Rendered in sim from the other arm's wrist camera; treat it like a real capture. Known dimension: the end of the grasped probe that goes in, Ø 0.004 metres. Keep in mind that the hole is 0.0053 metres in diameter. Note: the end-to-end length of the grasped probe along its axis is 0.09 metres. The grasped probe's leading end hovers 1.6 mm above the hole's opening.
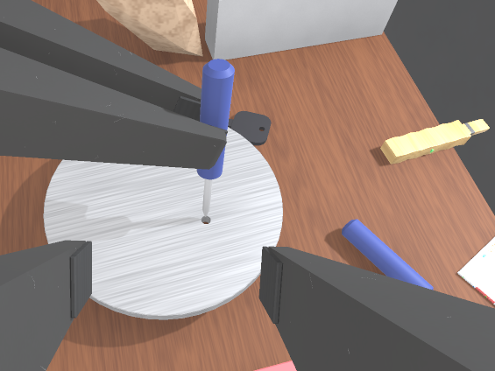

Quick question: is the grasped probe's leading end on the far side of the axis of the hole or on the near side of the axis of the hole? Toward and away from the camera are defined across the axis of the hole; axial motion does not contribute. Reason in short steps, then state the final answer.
Leading end at [205, 216], hole at [206, 219]
Gap along the axis ≈ 1.6 mm
Pushed straight in, it lands at [205, 218]
Its miss has a component of 1.6 px to the far side
Scale that way ≈ 1.58 px/mm
Offset = 1.6 / 1.58 = 1.0 mm
=> Far side
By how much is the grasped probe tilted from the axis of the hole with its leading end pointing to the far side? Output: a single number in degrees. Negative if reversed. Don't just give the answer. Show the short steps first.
If it were straight, the grasped probe would be seen about 31° from end-on
It's seen about 40° from end-on
Its top leans 40 - 31 = 9° to the far side, so its leading end points to the near side
=> -9
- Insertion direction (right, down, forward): [-0.01, 0.46, 0.89]
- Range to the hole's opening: 24.3 cm
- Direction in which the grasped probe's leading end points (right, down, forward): [-0.02, 0.61, 0.79]
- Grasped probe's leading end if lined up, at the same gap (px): [206, 218]
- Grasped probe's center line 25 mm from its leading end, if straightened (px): [208, 191]
